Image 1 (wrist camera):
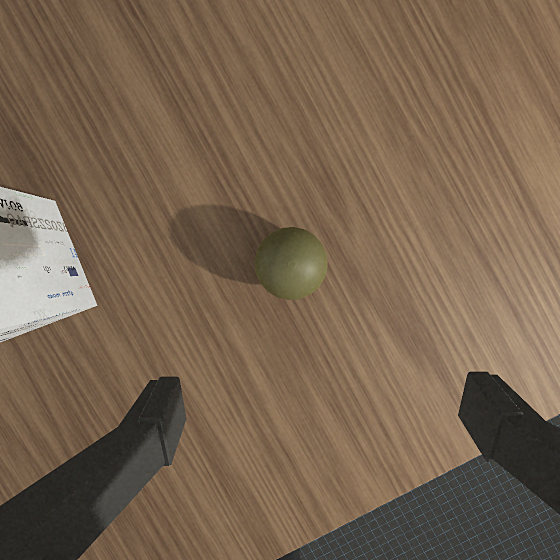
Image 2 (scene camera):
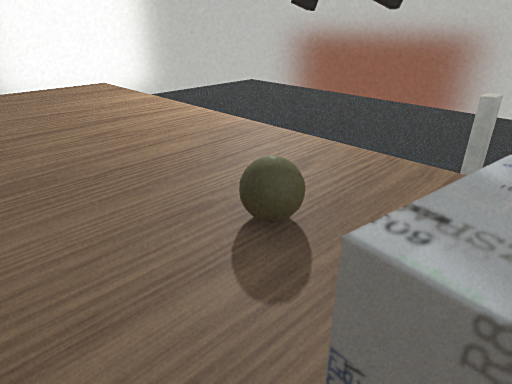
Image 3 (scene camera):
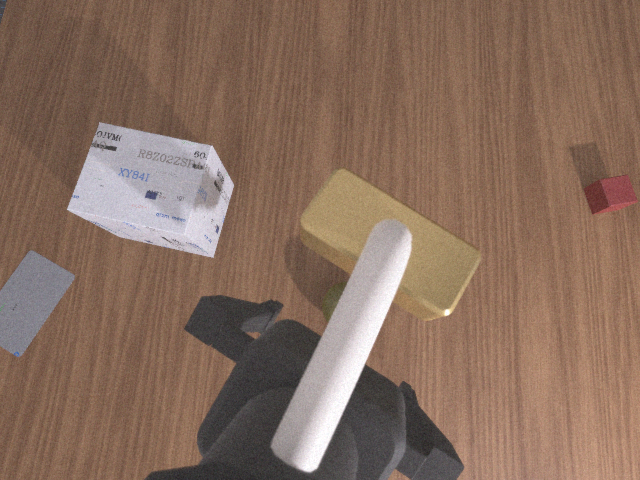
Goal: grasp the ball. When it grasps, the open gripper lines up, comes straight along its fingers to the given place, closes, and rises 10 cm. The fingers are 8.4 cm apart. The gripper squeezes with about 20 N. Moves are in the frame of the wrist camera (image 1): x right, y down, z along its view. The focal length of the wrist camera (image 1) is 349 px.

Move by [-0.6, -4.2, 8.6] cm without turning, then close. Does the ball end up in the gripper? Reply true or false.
false
